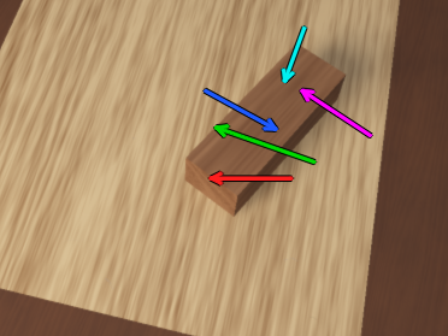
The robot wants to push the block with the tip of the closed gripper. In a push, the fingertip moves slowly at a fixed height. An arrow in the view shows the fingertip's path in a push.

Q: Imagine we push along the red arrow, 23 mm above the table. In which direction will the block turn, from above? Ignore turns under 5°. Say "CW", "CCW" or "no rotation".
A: CW
